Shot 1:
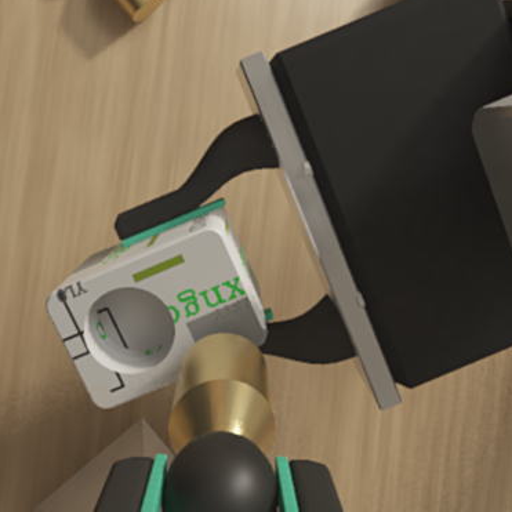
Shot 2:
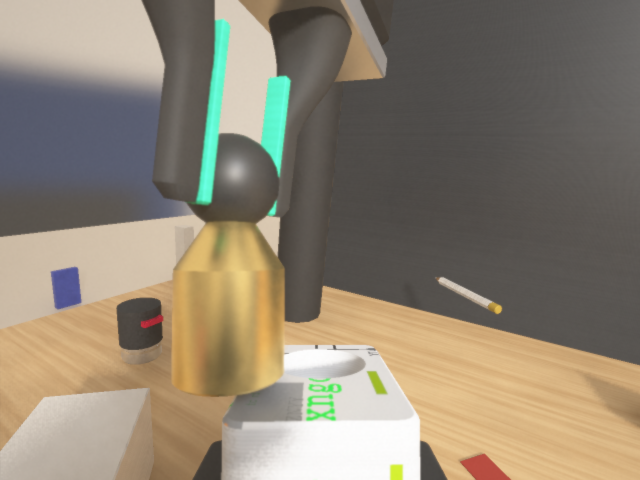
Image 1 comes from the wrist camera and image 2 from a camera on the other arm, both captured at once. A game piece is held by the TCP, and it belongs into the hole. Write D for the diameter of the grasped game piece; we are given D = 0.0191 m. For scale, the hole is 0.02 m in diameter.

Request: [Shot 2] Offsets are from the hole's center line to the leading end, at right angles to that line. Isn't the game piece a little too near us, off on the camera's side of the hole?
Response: Yes
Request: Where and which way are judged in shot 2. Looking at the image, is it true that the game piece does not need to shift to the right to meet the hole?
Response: No
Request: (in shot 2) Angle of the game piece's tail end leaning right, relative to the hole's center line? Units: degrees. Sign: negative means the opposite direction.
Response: 0
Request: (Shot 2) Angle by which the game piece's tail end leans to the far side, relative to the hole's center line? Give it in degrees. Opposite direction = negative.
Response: 0
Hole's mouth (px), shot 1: [129, 330]
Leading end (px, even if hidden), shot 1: [223, 373]
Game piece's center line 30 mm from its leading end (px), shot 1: [220, 475]
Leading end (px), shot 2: [230, 375]
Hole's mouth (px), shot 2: [320, 362]
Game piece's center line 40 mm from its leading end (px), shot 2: [231, 150]
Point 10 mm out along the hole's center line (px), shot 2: [320, 316]
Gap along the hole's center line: 3 mm
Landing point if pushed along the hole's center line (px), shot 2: [229, 390]
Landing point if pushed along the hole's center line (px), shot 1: [224, 367]
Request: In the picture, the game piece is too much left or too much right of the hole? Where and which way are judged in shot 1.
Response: Too much right
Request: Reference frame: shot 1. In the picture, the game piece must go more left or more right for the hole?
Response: More left
